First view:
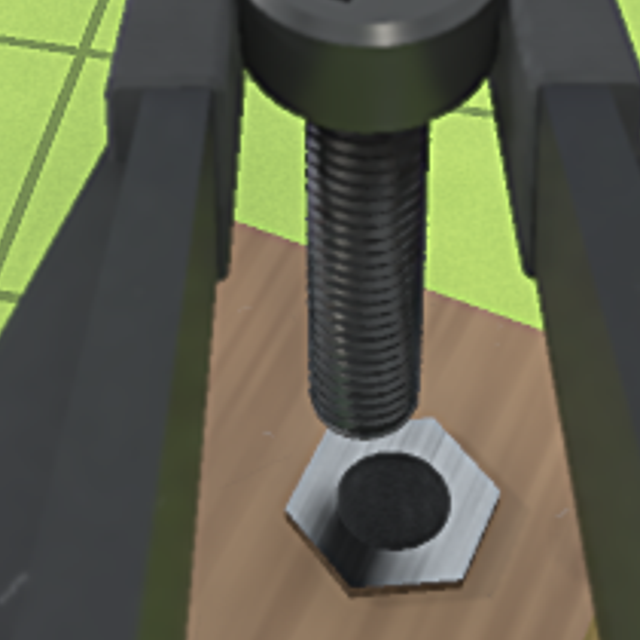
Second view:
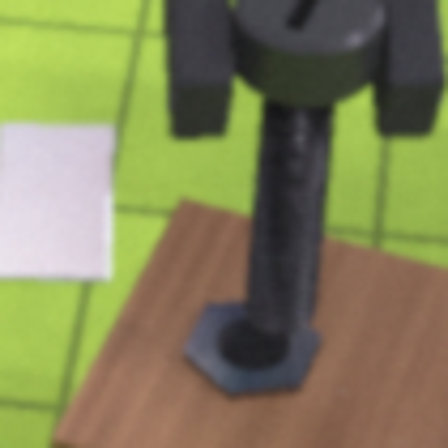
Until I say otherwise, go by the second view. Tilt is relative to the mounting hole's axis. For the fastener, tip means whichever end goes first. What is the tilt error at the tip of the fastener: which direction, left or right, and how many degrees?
Left, 2°
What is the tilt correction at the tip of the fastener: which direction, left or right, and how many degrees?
Right, 2°
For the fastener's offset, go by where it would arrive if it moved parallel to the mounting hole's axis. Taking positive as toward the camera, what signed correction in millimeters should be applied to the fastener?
-3.5 mm
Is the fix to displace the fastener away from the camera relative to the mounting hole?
Yes
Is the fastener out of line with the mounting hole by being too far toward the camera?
Yes
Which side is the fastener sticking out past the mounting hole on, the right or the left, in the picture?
right
